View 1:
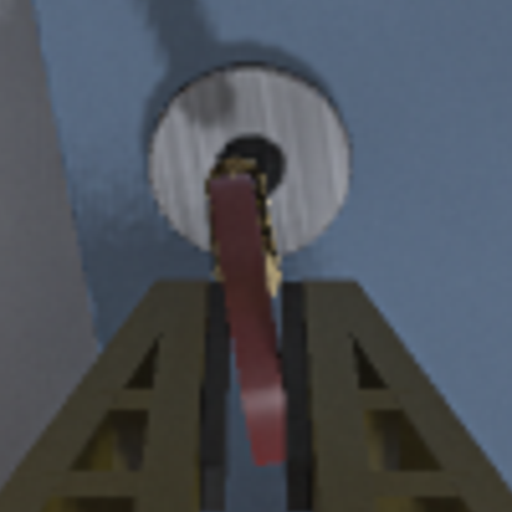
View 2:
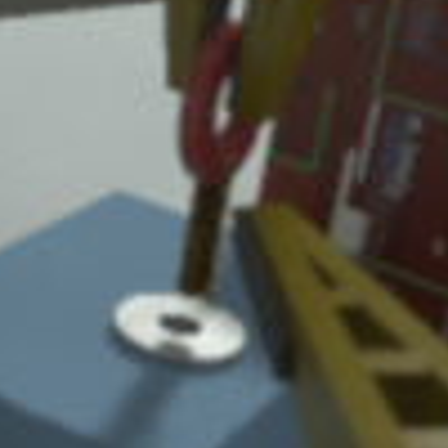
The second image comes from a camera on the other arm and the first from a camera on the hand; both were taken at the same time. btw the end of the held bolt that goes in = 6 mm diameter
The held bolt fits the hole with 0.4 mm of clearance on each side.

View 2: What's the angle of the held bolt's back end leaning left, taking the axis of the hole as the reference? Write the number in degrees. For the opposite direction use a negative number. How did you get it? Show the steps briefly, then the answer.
Tip at (193, 293)
30 mm back along its center line: (226, 103)
If it were straight, that would be at (229, 108)
The difference has a component of 4.4 px left
At about 6.92 px/mm, that's 4.4 / 6.92 = 0.6 mm
Its back end leans asin(0.6 / 30) = 1° that way, so its tip points right
Final answer: 1

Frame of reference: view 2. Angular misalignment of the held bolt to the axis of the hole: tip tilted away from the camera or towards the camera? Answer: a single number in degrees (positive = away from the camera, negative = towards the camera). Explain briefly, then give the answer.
Tip at (193, 293)
30 mm back along its center line: (226, 103)
If it were straight, that would be at (229, 108)
The difference has a component of 5.4 px away from the camera
At about 2.11 px/mm, that's 5.4 / 2.11 = 2.6 mm
Its back end leans asin(2.6 / 30) = 5° that way, so its tip points towards the camera
Final answer: -5
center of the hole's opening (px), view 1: (250, 167)
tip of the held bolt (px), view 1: (234, 183)
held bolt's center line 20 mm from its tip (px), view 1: (246, 268)
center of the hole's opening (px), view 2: (180, 324)
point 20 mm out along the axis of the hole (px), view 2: (202, 205)
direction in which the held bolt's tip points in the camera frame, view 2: [-0.13, 0.95, 0.27]
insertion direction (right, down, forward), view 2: [-0.13, 0.93, 0.35]
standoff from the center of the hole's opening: 6.0 mm
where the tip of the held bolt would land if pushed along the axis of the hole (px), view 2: (187, 329)
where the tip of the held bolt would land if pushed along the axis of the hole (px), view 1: (235, 164)
